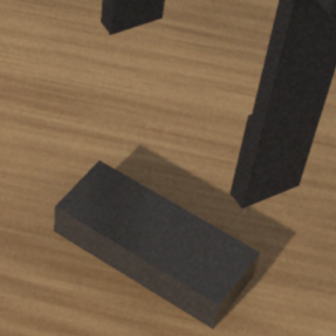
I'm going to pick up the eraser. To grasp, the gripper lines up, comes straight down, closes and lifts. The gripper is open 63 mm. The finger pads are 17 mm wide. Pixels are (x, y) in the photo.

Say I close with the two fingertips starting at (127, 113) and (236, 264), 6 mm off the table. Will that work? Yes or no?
No
